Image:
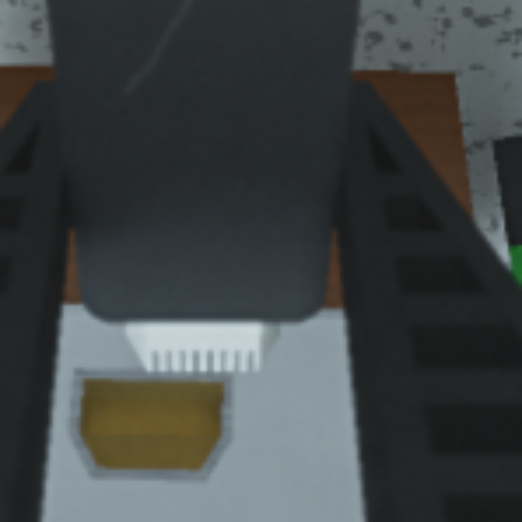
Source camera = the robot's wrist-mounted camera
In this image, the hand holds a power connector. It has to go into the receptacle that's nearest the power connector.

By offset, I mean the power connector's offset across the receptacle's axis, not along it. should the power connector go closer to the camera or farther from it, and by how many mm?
closer to the camera, 1.3 mm

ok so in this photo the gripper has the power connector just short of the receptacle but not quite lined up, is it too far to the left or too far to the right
too far to the right

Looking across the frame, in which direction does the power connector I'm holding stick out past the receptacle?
To the right.

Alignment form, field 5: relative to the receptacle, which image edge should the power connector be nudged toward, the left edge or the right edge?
Left edge
